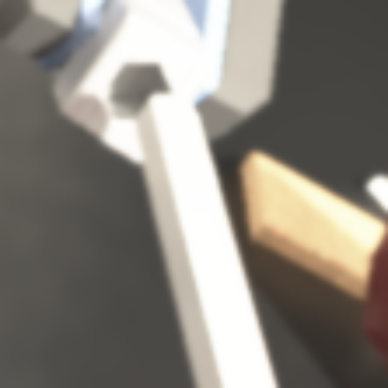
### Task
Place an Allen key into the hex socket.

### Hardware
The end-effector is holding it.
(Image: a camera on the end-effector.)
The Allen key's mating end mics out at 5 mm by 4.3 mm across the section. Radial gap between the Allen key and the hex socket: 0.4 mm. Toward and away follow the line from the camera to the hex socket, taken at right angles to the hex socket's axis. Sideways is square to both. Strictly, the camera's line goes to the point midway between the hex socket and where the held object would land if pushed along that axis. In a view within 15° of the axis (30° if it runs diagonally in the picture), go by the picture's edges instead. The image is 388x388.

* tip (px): [164, 118]
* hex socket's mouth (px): [137, 93]
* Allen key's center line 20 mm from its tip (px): [203, 264]
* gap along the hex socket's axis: 6.7 mm
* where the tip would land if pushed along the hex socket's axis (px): [152, 87]
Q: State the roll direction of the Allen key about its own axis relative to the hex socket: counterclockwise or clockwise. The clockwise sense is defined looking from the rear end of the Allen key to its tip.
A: counterclockwise
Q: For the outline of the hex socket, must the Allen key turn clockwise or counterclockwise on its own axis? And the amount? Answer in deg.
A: 6 deg clockwise
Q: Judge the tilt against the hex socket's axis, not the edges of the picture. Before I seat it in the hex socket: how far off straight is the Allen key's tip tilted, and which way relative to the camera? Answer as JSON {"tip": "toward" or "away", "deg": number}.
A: {"tip": "toward", "deg": 9}
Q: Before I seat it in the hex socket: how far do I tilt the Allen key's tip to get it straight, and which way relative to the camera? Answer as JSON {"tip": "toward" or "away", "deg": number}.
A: {"tip": "away", "deg": 9}
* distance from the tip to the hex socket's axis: 1.3 mm
